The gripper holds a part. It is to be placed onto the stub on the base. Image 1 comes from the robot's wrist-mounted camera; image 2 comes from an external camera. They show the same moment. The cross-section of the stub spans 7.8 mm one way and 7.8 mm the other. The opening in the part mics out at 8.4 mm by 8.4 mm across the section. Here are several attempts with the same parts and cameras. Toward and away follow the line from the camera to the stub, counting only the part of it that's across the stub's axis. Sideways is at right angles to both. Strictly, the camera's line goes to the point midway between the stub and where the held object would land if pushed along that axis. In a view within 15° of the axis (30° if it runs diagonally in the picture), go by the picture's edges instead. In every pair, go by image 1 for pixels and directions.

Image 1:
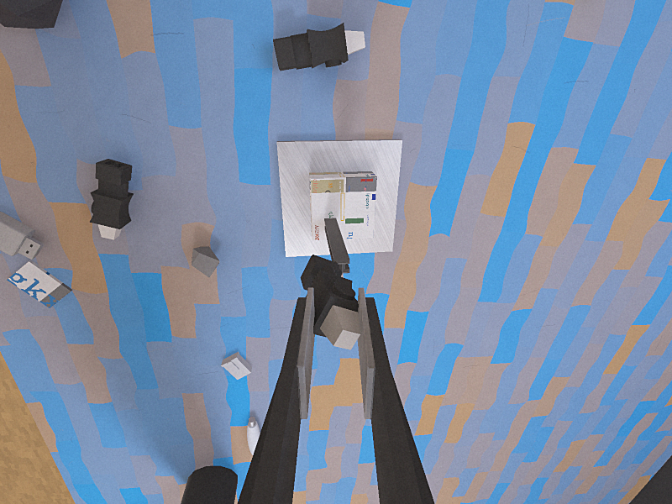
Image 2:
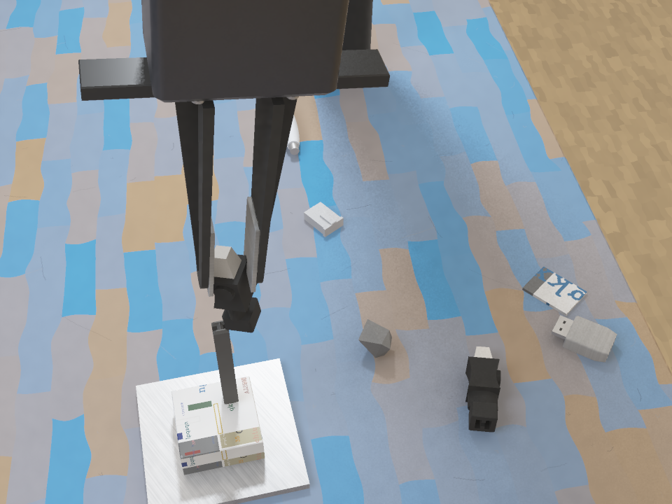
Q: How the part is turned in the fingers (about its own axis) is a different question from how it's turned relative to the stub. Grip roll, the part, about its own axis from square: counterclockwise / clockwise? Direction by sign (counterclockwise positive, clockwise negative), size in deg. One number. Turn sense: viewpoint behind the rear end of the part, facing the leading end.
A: -28
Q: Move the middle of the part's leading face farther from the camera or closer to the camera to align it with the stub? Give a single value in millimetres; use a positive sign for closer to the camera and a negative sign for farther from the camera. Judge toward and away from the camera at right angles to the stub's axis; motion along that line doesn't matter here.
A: -2.2
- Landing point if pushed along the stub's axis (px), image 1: [318, 269]

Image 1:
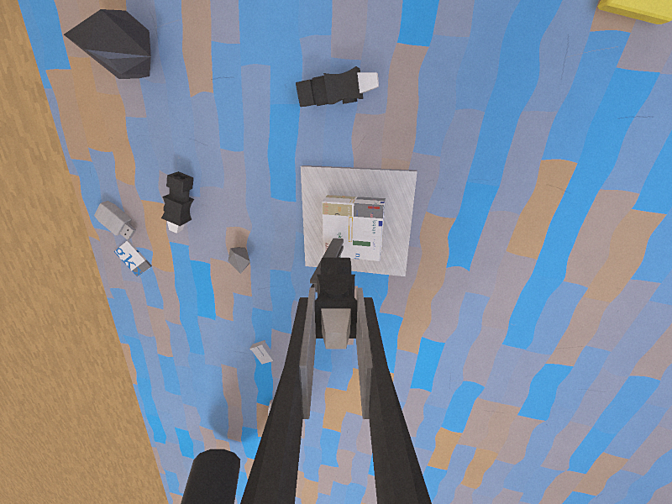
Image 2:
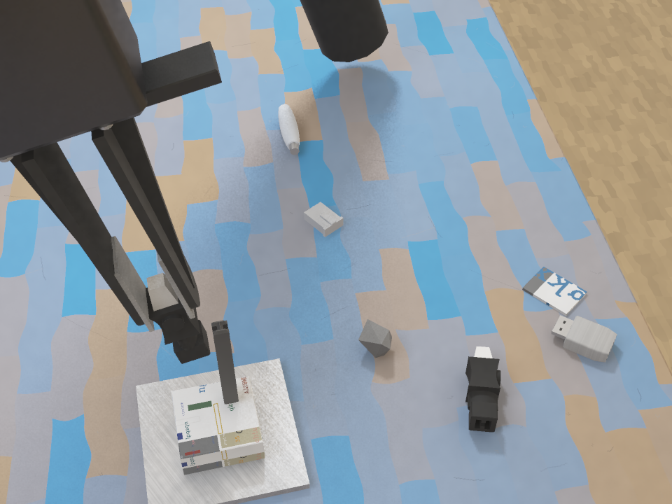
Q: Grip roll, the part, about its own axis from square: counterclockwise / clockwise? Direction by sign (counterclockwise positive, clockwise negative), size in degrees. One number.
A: 0
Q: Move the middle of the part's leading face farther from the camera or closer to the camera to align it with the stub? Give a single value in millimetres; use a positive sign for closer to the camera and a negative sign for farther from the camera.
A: -22.9
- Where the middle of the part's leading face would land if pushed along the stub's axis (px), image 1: [340, 259]
